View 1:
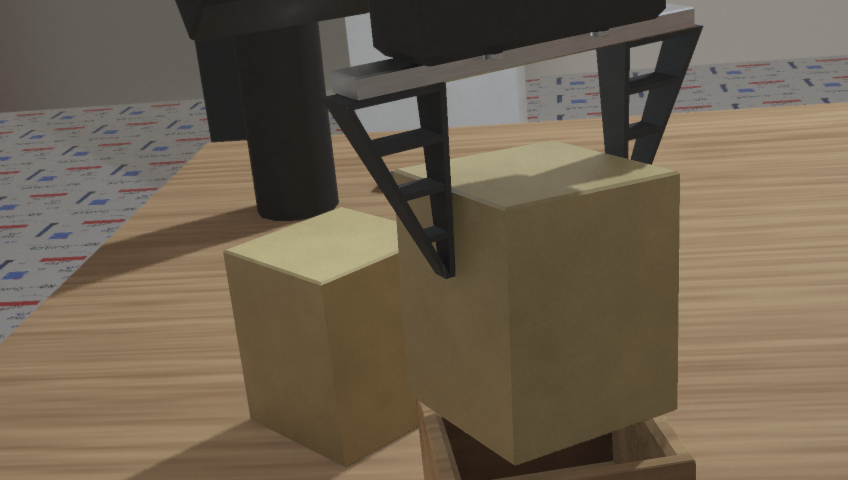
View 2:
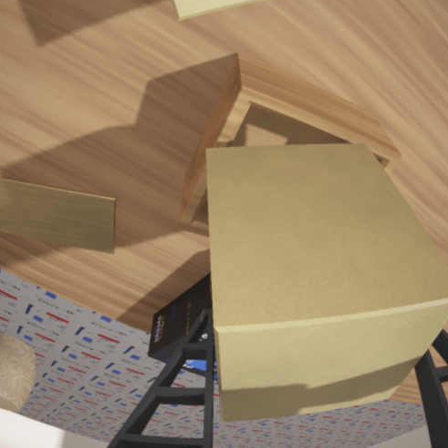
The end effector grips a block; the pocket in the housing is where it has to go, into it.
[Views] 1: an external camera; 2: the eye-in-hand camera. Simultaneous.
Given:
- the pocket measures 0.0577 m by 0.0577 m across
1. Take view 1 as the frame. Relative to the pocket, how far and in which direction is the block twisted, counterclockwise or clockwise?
It's twisted 23° counterclockwise.

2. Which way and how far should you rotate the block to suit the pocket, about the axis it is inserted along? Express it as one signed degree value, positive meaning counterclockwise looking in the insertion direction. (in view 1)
-23°

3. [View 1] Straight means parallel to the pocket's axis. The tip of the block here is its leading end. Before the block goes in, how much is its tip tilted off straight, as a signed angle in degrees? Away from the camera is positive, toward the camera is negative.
-4°

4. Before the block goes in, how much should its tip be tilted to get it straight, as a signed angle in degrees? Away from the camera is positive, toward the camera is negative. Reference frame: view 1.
+4°

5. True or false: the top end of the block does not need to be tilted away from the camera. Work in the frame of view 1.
True

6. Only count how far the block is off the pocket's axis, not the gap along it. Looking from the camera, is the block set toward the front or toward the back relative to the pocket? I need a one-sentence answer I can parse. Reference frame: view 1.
It is set toward the front.

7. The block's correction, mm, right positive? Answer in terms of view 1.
1.0 mm

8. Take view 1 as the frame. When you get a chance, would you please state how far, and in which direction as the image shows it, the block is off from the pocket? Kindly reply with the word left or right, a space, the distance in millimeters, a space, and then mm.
left 1.0 mm

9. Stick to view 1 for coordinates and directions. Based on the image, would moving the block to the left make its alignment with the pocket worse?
Yes

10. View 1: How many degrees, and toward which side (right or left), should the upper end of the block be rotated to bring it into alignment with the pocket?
2° to the left
